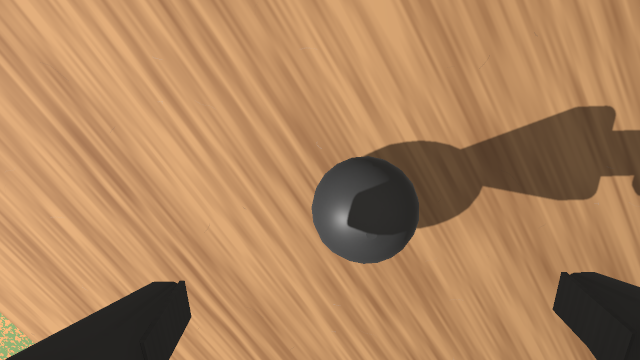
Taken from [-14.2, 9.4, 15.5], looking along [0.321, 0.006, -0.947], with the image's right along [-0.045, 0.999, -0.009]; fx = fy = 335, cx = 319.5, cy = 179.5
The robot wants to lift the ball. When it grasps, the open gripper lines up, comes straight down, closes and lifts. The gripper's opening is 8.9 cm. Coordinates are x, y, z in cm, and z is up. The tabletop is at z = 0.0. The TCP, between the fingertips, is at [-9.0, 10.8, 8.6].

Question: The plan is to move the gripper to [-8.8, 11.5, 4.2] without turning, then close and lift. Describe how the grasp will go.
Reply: It slips out of the fingers as they lift.

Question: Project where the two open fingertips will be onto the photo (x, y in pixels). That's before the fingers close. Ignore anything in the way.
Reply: [253, 226] and [494, 220]

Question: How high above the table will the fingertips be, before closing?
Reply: 4.2 cm

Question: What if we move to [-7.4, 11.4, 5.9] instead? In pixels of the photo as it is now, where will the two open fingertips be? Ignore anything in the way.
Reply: [240, 284] and [506, 278]

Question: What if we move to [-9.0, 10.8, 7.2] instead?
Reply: [207, 266] and [522, 259]
